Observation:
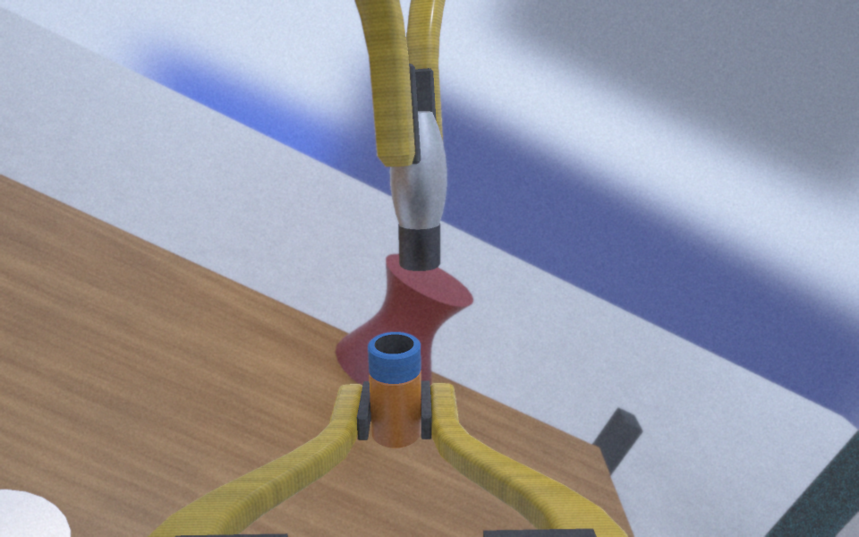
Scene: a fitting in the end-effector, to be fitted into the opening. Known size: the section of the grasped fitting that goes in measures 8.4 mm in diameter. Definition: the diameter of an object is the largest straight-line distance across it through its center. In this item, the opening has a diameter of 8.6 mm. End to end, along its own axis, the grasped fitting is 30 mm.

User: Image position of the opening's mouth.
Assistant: [394, 343]
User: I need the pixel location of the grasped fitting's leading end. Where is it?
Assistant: [419, 264]
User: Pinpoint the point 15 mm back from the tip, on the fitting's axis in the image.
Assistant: [418, 191]
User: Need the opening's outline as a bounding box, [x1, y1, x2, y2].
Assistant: [374, 334, 413, 354]
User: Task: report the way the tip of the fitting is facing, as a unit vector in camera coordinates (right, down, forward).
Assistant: [0.01, 0.95, 0.32]
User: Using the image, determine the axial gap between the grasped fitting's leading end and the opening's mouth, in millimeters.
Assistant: 19.5 mm
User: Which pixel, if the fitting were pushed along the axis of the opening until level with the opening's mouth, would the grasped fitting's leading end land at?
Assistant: [420, 348]
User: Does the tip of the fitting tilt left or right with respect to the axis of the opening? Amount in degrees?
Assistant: right, 1°
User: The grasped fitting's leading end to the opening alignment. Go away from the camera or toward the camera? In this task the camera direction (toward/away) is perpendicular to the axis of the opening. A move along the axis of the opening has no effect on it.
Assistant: away
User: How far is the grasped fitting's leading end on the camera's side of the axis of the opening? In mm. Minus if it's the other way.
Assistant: 2.2
